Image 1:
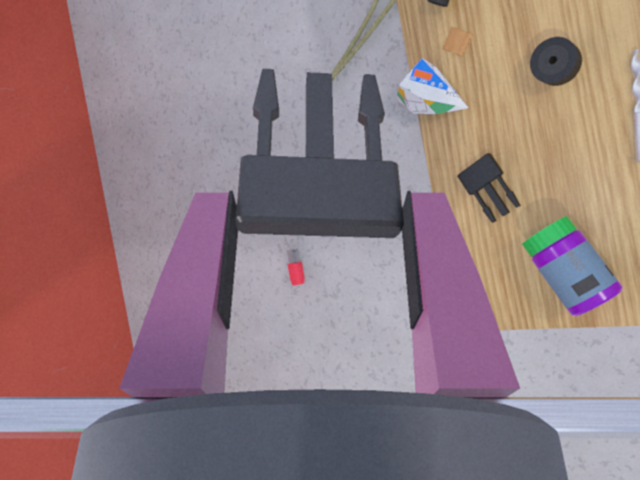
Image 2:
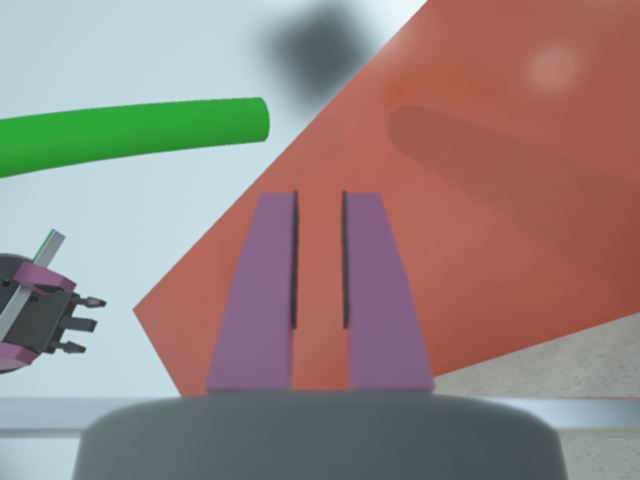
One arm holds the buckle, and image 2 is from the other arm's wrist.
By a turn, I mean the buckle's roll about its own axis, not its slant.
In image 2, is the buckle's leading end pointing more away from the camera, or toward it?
Toward
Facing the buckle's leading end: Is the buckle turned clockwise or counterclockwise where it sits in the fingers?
Counterclockwise
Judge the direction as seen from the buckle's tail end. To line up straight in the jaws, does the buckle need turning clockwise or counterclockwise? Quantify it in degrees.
Counterclockwise, 5°
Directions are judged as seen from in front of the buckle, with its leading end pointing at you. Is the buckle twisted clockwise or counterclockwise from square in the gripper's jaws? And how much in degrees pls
Counterclockwise, 5°
